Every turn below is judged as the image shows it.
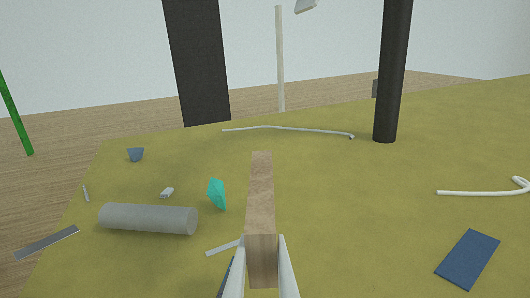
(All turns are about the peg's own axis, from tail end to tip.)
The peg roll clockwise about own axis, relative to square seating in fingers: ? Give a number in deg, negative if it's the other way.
-4
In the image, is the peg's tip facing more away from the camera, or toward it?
away
